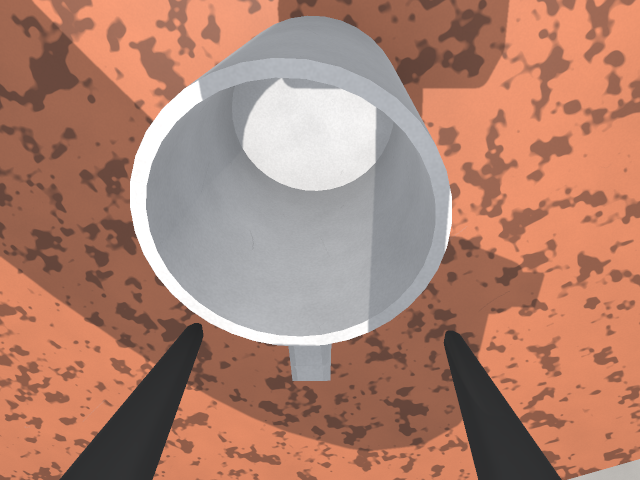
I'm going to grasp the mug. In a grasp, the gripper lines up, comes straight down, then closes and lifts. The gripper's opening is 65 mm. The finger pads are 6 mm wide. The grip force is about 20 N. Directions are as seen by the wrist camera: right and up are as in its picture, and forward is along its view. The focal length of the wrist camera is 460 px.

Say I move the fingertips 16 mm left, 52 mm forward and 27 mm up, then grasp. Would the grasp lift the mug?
Yes
